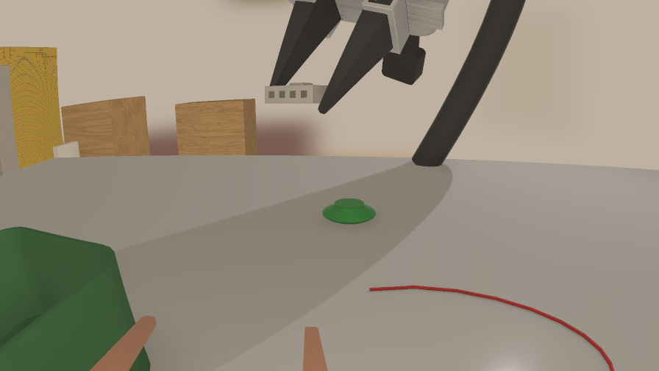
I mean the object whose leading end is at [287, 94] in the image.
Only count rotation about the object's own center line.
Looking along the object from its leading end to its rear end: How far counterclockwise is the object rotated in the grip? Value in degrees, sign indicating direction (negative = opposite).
14
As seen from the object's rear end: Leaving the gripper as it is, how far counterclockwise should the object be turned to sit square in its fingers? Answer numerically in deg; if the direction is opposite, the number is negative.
14
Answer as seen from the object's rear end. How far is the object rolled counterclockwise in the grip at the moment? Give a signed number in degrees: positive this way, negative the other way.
-14
